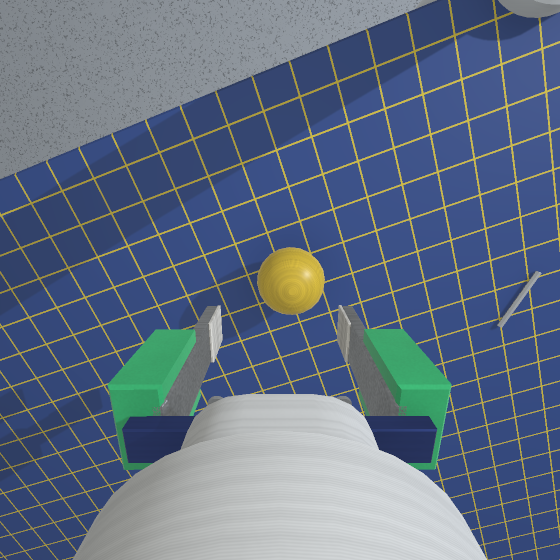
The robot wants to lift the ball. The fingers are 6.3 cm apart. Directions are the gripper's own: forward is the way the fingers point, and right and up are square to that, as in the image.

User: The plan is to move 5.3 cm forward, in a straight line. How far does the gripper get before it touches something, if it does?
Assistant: All the way

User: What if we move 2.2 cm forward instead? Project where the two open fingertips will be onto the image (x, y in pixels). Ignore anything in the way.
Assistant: (228, 307) and (331, 307)

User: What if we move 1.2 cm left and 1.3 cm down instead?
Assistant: (200, 343) and (314, 343)

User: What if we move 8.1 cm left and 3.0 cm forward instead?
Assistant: (103, 302) and (202, 302)

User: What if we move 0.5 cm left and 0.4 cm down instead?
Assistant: (213, 328) and (328, 328)
